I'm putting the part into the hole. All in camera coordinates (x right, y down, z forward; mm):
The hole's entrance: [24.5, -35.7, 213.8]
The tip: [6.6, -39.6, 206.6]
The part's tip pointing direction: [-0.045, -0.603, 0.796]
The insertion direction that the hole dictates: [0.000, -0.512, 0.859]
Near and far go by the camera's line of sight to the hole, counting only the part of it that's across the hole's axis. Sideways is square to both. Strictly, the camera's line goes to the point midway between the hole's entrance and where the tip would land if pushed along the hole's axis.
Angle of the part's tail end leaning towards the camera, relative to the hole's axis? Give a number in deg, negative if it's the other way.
-7
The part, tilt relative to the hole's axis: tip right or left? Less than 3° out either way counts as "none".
none
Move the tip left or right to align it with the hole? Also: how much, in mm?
right, 16.1 mm
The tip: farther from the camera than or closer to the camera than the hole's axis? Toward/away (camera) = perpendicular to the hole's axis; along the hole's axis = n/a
closer
